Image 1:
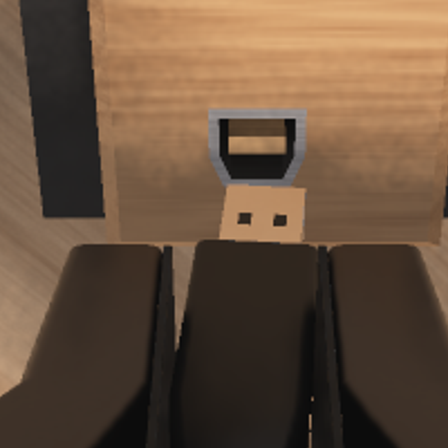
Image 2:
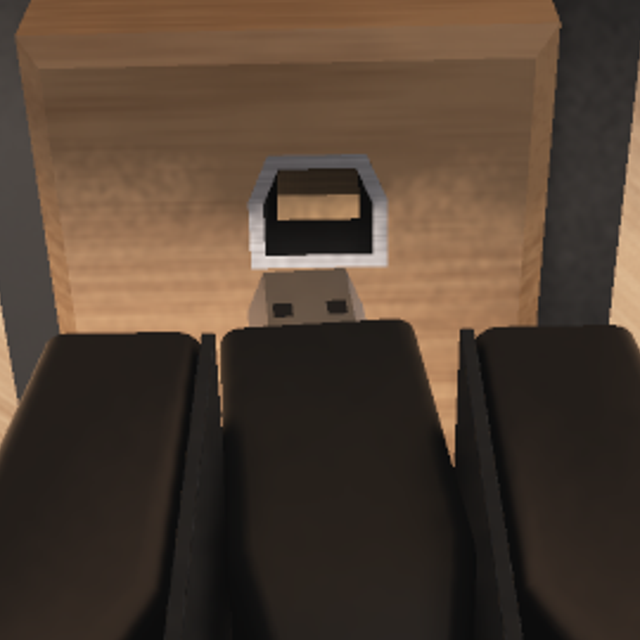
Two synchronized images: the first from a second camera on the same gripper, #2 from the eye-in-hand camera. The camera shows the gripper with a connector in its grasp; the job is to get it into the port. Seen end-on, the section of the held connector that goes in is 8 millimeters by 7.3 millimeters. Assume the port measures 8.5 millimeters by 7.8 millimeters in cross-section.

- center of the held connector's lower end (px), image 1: [266, 212]
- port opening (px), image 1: [257, 148]
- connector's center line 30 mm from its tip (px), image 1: [241, 425]
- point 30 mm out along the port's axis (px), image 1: [259, 310]
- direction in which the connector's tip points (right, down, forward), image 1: [0.08, -0.68, 0.73]
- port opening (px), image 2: [318, 212]
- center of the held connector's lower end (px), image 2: [305, 314]
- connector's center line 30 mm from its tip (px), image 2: [347, 603]
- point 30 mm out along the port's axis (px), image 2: [317, 467]
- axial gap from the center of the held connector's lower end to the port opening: 14 mm
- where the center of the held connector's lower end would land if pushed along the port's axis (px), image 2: [306, 215]
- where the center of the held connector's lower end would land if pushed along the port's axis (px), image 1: [264, 146]
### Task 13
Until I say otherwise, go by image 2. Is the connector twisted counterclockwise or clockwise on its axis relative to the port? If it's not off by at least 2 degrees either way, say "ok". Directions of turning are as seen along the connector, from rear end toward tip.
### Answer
ok
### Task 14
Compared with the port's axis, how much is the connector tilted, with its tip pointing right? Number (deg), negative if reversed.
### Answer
-5
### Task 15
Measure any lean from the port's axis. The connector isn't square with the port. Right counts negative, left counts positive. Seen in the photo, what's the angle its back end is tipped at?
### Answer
-5°
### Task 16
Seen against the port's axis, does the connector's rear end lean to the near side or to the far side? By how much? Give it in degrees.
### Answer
near side, 6 degrees
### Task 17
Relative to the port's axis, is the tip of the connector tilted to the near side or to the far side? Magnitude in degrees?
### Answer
far side, 6 degrees
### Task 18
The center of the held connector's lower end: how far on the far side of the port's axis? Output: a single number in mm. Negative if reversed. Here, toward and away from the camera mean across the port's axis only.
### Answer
0
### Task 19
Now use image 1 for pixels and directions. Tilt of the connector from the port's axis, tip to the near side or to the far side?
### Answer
near side
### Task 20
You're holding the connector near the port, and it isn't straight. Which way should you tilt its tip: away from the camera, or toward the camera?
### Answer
away
